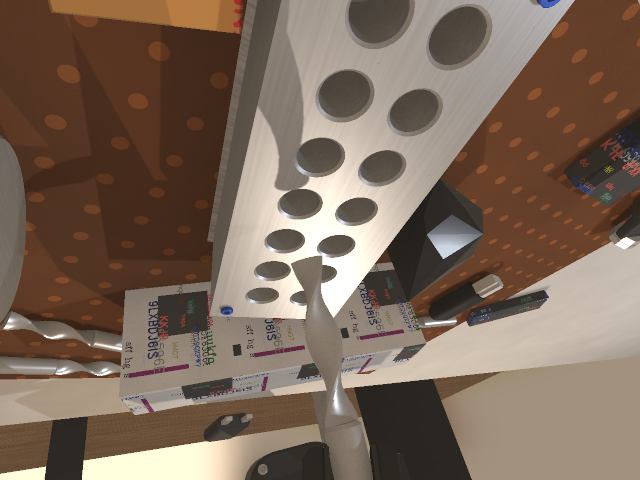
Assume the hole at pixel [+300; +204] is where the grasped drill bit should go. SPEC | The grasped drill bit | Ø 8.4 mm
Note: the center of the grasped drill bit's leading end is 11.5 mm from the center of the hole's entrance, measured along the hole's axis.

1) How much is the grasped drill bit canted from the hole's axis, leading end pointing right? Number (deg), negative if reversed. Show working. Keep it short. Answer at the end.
Leading end at [306, 260]
30 mm back along its center line: [333, 383]
If it were straight, that would be at [321, 379]
The difference has a component of 12.2 px right
At about 4.59 px/mm, that's 12.2 / 4.59 = 2.7 mm
Its rear end leans asin(2.7 / 30) = 5° that way, so its leading end points left
Answer: -5
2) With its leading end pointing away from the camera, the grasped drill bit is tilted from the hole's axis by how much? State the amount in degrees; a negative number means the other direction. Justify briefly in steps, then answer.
If it were straight, the grasped drill bit would be seen about 56° from end-on
It's seen about 74° from end-on
Its rear end leans 74 - 56 = 18° away from the camera, so its leading end points toward the camera
Answer: -18
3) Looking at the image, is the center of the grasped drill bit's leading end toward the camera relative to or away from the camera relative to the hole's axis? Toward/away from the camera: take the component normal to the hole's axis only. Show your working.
Leading end at [306, 260], hole at [300, 204]
Gap along the axis ≈ 11.5 mm
Pushed straight in, it lands at [302, 224]
Its miss has a component of 19.9 px away from the camera
Scale that way ≈ 2.47 px/mm
Offset = 19.9 / 2.47 = 8.1 mm
Answer: away
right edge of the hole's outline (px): [320, 202]
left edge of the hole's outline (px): [280, 207]
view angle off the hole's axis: 48 degrees
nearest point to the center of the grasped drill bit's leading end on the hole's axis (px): [304, 241]
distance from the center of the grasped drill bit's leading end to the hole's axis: 8.0 mm
